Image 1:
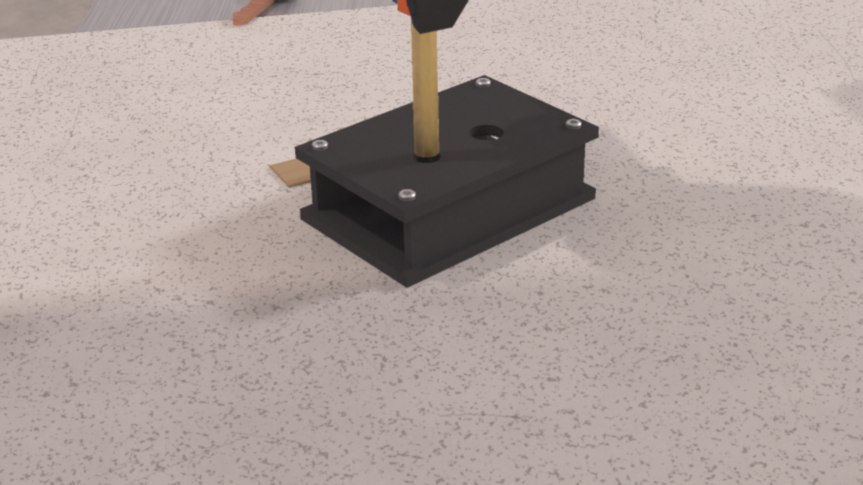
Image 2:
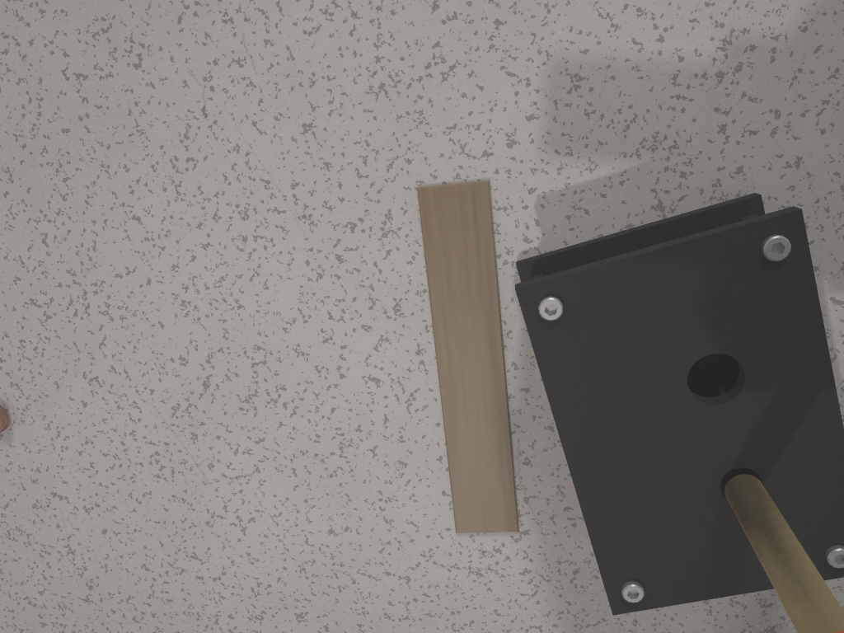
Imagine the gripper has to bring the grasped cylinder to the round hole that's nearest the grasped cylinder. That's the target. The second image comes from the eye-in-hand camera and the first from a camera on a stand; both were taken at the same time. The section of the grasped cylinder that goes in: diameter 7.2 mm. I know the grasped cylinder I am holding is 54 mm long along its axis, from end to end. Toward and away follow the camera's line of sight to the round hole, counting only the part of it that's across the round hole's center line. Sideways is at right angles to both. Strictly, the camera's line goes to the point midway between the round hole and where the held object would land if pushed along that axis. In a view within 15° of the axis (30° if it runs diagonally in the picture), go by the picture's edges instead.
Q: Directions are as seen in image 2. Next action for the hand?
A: It's lined up and straight, so push it straight in.
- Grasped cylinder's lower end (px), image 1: [426, 151]
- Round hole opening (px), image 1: [427, 156]
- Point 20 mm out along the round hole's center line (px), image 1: [425, 94]
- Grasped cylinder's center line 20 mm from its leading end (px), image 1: [425, 89]
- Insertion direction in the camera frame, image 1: [0.02, 0.85, 0.52]
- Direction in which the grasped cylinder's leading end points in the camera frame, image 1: [0.02, 0.85, 0.52]
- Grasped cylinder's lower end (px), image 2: [743, 490]
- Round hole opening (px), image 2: [741, 485]
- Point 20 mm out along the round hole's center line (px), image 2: [776, 546]
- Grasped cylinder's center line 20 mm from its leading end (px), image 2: [780, 553]
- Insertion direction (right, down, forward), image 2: [0.14, -0.28, 0.95]
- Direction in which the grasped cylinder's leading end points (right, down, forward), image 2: [0.14, -0.28, 0.95]
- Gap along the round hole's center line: 2 mm
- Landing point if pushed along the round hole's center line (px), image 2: [741, 485]
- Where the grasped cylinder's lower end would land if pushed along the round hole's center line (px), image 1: [426, 156]
